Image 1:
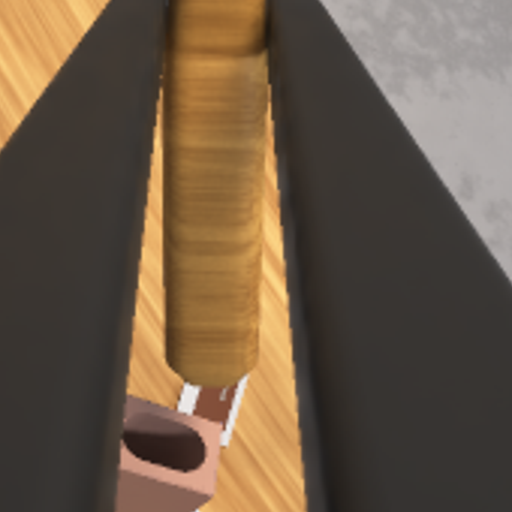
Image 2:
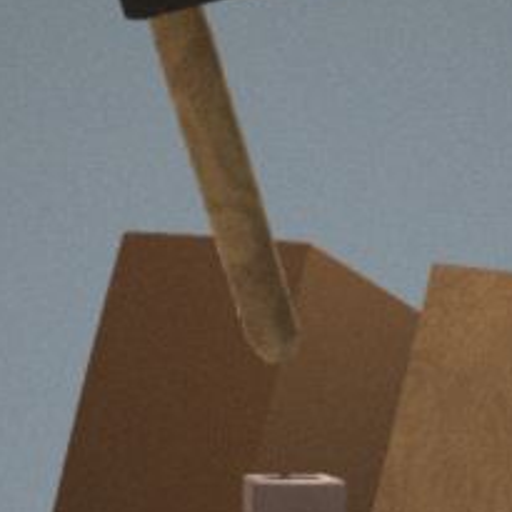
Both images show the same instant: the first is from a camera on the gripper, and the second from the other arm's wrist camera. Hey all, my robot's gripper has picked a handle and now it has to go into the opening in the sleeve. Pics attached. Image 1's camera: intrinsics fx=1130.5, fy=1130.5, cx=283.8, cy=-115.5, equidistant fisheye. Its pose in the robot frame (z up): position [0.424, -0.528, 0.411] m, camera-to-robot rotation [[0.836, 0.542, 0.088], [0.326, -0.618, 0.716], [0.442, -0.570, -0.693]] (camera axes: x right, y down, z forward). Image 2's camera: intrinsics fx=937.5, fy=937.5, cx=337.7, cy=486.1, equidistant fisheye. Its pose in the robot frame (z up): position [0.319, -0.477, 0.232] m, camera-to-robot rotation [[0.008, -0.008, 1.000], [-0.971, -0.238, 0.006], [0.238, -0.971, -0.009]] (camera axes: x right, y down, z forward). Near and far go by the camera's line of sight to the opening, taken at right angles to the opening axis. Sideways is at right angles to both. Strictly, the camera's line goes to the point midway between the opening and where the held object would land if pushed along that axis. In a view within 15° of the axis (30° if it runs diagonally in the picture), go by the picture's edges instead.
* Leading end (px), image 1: [211, 377]
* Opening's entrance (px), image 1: [164, 442]
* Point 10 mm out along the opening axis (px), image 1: [188, 419]
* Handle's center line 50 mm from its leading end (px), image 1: [214, 90]
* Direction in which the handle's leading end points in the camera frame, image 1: [-0.04, 0.97, 0.26]
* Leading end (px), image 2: [277, 351]
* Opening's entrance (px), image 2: [291, 477]
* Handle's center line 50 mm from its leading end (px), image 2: [187, 52]
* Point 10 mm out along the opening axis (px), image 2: [292, 416]
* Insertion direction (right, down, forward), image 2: [-0.01, 1.00, 0.06]
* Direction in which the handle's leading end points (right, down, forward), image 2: [0.24, 0.82, 0.52]
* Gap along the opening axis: 20.4 mm
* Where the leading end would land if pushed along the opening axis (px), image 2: [276, 477]
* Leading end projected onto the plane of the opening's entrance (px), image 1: [160, 427]
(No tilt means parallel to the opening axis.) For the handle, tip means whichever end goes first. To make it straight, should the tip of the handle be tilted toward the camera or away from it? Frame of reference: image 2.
The tip should be tilted 28° toward the camera.
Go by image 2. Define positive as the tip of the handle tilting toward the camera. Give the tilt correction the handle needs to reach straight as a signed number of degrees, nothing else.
28
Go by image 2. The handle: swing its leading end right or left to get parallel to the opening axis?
Left
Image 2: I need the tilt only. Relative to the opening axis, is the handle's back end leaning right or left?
Left
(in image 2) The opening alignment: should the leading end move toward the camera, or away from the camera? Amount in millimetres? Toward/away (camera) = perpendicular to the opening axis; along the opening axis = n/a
Away, 1.3 mm
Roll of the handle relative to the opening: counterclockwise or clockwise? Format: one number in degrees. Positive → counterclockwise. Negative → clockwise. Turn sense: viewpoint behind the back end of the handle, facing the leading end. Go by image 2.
1
